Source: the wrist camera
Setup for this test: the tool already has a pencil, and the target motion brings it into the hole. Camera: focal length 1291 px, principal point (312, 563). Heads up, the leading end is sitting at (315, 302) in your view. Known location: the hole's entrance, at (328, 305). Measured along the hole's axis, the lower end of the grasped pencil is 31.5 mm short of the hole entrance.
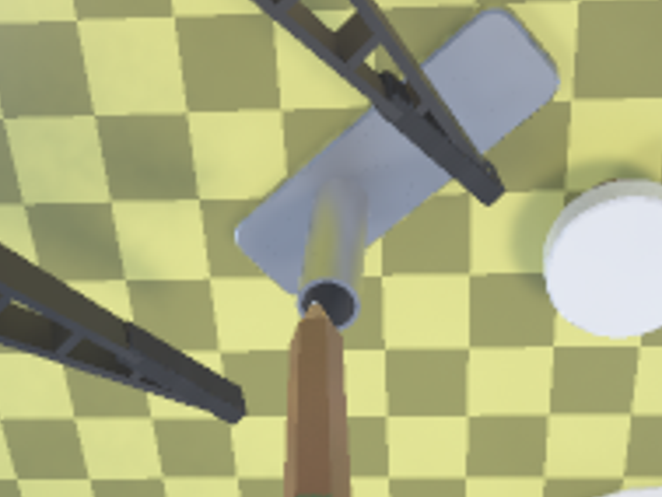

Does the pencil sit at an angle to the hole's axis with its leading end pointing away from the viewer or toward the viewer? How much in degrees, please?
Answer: Away, 13.7°
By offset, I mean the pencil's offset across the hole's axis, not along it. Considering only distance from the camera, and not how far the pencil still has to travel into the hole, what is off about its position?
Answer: It is too close to the camera
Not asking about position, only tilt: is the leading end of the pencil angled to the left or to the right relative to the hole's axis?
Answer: Left
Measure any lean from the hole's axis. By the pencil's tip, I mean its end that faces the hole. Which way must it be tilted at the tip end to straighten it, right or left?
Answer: right
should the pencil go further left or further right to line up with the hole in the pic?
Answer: further right
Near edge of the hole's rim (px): (331, 282)
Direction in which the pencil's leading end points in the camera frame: [0.00, -0.50, 0.86]
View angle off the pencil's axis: 18.7°
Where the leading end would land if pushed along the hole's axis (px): (325, 230)
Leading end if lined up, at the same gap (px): (319, 379)
